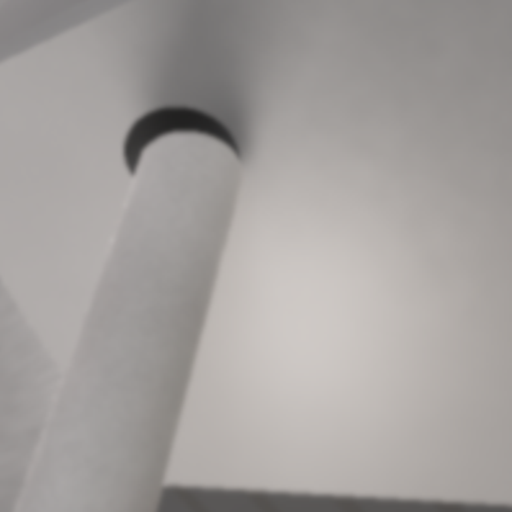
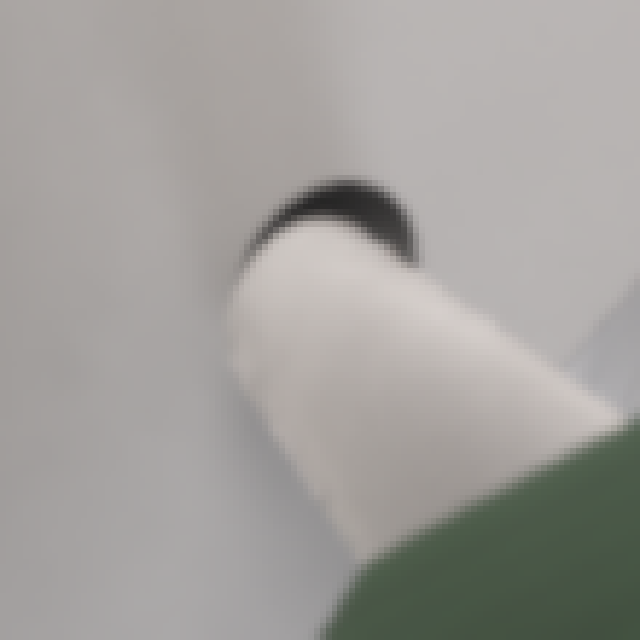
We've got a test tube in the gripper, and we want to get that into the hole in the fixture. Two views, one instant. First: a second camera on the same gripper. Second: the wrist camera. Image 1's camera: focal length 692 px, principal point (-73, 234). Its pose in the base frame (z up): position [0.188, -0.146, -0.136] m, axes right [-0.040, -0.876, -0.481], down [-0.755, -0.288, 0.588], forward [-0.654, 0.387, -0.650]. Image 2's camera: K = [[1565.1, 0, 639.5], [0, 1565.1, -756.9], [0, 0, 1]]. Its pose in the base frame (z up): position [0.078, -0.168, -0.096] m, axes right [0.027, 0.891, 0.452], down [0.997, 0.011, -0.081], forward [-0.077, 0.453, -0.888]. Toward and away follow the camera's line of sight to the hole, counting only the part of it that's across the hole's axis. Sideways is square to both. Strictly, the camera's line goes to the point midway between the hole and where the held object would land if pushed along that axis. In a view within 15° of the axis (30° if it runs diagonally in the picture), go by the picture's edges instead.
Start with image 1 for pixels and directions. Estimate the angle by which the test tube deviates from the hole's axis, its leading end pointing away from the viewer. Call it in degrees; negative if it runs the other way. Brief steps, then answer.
If it were straight, the test tube would be seen about 34° from end-on
It's seen about 51° from end-on
Its back end leans 51 - 34 = 17° away from the viewer, so its leading end points toward the viewer
Final answer: -17
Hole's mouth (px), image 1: (178, 156)
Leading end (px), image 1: (192, 162)
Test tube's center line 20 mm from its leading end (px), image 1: (146, 312)
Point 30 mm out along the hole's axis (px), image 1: (95, 331)
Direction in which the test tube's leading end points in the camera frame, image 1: [0.40, -0.80, 0.45]
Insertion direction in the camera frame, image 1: [0.48, -0.59, 0.65]
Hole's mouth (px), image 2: (327, 281)
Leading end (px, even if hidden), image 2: (308, 312)
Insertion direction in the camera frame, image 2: [-0.45, 0.08, 0.89]
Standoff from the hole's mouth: 1.7 mm
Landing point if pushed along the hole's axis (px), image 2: (302, 300)
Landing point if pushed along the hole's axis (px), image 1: (195, 155)
